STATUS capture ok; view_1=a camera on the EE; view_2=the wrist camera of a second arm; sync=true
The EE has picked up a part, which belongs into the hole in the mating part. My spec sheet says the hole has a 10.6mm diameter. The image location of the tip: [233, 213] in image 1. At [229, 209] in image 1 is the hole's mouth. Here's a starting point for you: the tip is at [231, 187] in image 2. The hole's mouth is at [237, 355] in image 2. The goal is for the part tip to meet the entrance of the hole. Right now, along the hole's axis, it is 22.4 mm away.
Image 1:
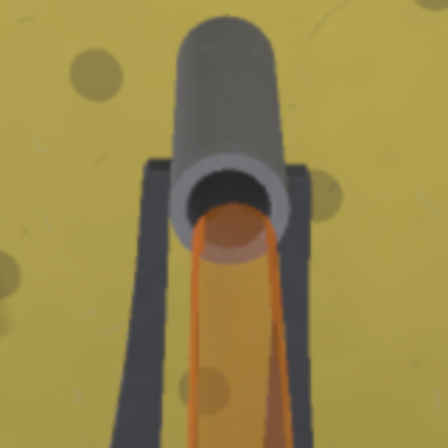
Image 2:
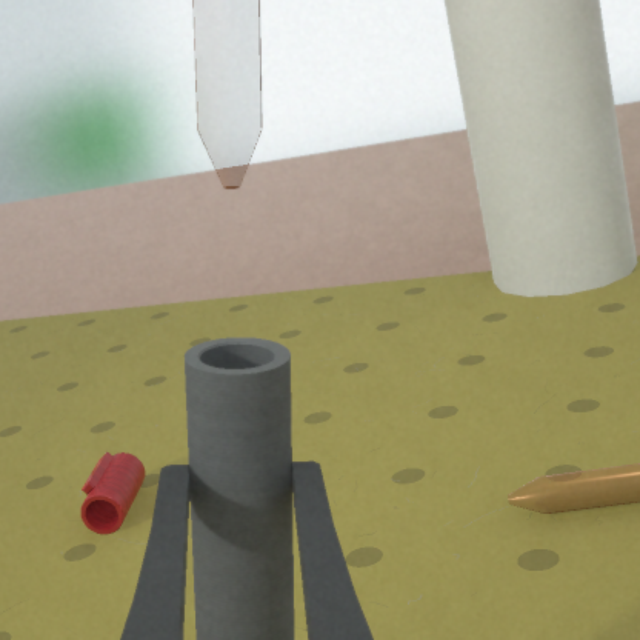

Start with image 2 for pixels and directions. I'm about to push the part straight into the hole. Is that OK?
Not yet. Shift the part 8.6 mm closer to the camera. Then guide it straight in.

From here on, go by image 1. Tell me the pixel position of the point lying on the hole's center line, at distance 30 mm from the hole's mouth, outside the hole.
[231, 310]

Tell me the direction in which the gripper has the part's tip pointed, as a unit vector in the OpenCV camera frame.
[0.03, -0.34, 0.94]

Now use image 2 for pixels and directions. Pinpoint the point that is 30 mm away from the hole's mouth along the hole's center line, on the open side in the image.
[231, 144]

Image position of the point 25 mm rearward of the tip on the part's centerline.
[226, 8]

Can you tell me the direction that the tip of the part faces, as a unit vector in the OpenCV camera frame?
[0.03, 0.96, 0.27]

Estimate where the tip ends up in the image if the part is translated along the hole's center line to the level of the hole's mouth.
[235, 335]

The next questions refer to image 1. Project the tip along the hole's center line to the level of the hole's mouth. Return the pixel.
[231, 145]

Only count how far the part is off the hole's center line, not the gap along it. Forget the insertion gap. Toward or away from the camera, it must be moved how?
Away from the camera

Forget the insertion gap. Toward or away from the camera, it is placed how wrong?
Too much toward the camera
